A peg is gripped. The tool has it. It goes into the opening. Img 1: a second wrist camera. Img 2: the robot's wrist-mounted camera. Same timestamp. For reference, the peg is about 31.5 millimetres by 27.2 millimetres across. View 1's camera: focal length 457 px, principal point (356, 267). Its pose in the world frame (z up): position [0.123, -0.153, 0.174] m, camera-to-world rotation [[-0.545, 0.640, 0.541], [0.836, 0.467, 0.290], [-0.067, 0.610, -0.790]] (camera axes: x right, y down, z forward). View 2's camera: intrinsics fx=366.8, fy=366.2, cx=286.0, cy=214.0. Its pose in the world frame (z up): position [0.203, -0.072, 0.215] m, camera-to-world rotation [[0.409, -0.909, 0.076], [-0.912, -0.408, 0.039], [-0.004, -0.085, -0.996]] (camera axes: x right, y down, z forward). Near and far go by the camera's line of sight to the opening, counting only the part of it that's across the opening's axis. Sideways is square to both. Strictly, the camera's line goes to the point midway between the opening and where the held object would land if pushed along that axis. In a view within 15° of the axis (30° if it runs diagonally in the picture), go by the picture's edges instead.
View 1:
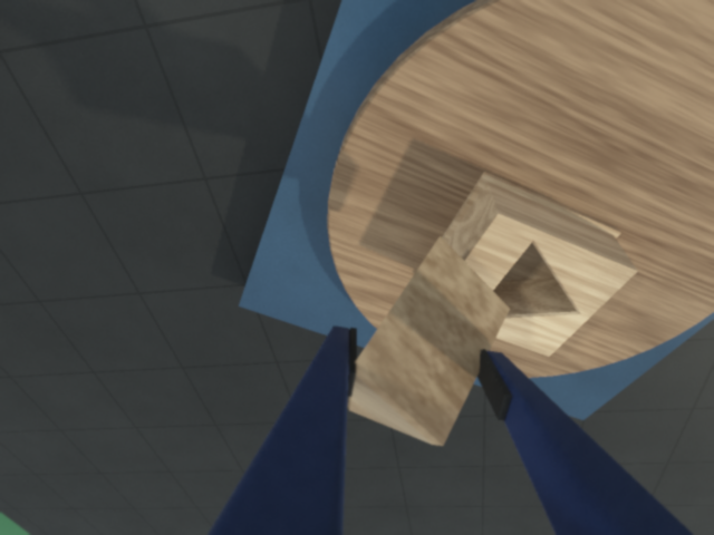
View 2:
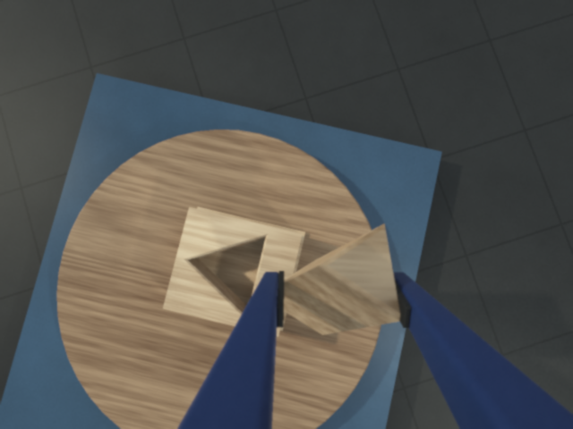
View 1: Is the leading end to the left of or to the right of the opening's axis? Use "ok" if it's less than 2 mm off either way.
Left
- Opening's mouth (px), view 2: (233, 270)
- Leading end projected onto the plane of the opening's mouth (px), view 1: (453, 257)
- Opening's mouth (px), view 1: (526, 293)
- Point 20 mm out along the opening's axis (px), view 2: (225, 274)
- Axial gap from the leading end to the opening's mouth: 1.1 cm
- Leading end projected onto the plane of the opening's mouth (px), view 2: (297, 293)
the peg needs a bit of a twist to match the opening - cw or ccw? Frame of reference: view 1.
cw
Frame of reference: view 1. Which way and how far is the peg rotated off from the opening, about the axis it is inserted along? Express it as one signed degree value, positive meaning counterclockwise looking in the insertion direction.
+13°
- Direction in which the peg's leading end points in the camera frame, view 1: [0.52, -0.68, 0.52]
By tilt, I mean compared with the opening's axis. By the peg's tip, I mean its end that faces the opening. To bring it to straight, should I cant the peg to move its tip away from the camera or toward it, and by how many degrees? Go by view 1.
Tip away from the camera, 3°
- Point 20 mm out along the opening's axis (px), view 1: (541, 335)
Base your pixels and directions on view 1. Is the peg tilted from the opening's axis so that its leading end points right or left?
Right
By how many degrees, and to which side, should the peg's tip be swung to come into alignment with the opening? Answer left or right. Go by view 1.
31 degrees, left
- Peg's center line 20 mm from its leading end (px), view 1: (428, 325)
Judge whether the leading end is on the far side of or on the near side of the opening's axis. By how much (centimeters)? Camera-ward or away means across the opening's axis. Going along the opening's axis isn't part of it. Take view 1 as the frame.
Near side, 2.3 cm
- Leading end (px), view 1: (457, 277)
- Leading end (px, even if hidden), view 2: (298, 296)
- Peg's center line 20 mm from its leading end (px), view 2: (322, 286)
